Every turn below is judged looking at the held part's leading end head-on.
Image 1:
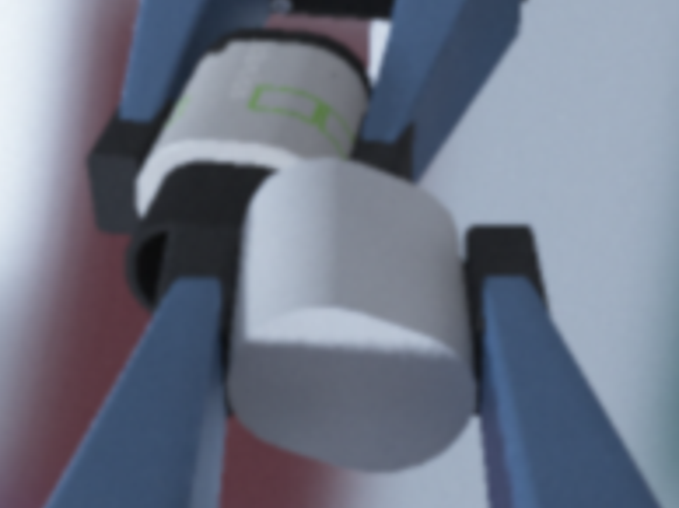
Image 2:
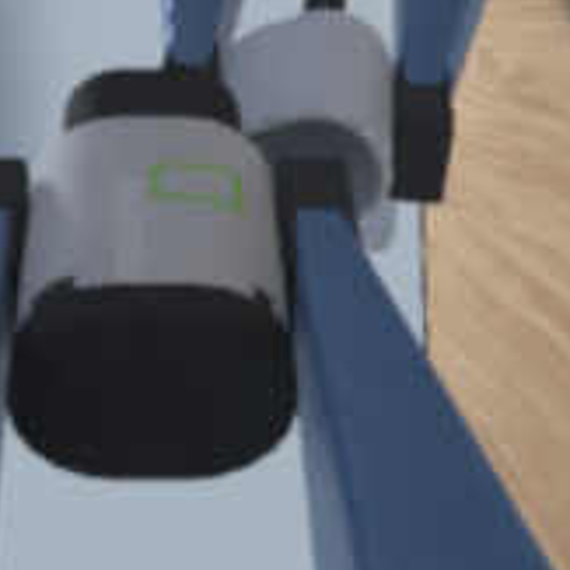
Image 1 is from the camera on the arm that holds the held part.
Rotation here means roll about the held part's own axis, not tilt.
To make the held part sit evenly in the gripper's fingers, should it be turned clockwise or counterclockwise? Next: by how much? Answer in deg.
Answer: 25° clockwise
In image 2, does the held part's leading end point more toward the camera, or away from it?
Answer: toward
